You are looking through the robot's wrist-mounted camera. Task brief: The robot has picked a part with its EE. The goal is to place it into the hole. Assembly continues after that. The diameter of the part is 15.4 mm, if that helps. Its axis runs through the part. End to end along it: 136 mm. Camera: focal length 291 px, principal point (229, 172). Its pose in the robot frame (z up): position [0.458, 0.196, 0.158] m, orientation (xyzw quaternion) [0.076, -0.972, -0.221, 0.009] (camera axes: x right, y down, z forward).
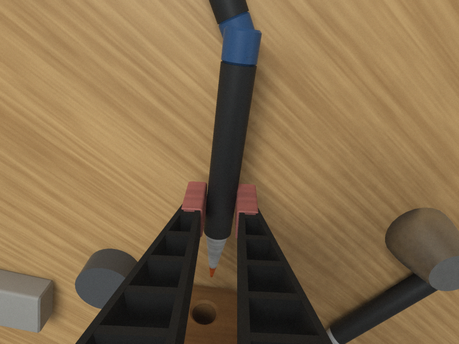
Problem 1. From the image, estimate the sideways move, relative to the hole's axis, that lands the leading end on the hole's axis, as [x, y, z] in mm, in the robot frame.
[0.5, 0.0, -2.5]

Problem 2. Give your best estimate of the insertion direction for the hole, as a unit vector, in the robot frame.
[0.00, 1.00, 0.00]

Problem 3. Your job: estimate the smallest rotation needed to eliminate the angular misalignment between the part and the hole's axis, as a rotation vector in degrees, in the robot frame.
[1, 0, -2]

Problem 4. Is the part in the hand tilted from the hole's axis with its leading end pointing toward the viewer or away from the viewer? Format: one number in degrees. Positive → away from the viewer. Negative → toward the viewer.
1

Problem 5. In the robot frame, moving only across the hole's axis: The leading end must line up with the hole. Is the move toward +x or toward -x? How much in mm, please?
0.5 mm +x

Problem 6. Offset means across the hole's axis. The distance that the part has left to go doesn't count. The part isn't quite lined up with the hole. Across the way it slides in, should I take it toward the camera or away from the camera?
away

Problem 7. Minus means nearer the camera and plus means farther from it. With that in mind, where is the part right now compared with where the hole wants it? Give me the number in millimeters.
-2.5 mm

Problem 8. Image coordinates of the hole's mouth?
(204, 311)

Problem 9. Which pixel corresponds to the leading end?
(211, 276)

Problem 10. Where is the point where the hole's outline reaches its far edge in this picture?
(206, 301)

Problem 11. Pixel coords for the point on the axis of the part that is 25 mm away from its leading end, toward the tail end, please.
(215, 244)

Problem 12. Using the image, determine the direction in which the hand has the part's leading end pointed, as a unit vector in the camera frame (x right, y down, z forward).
[-0.12, 0.89, 0.44]

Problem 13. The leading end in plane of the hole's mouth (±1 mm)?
No

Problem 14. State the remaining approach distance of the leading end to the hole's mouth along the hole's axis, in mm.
34.9 mm

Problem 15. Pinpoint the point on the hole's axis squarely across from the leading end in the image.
(211, 273)

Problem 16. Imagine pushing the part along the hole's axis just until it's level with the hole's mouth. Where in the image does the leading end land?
(204, 315)

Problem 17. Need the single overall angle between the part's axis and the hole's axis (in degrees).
2
